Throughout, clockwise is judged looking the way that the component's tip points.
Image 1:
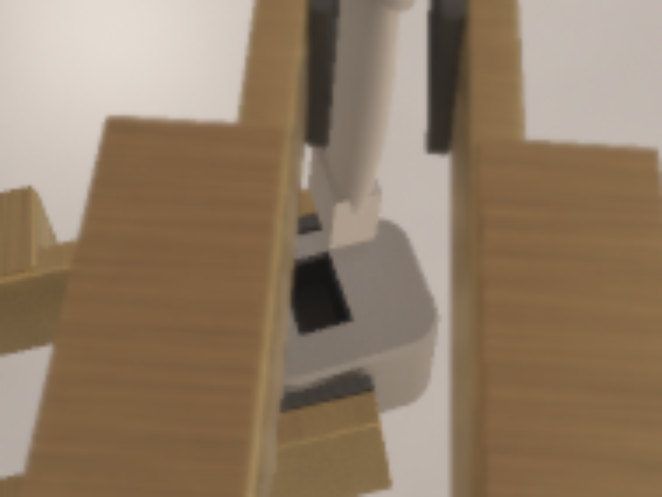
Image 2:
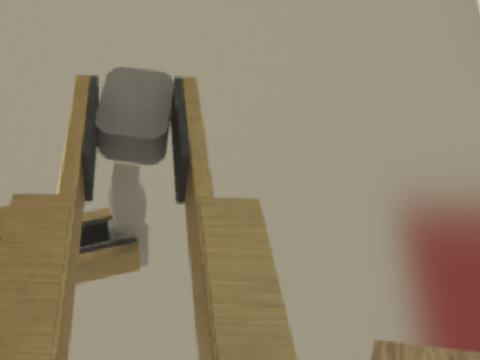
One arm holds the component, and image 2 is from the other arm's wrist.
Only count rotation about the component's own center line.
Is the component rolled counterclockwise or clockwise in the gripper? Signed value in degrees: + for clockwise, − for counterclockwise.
-21

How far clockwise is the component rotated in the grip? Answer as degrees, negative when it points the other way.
-21
